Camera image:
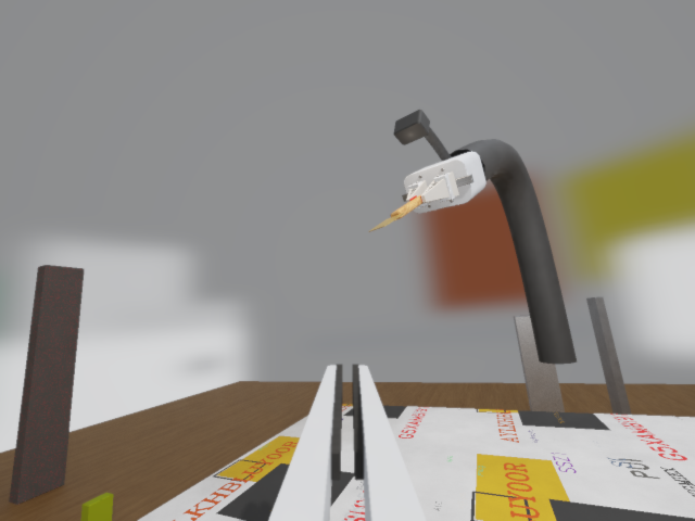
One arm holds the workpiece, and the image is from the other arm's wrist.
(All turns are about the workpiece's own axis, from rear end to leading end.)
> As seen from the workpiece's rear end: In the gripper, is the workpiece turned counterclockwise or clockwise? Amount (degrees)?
6° clockwise
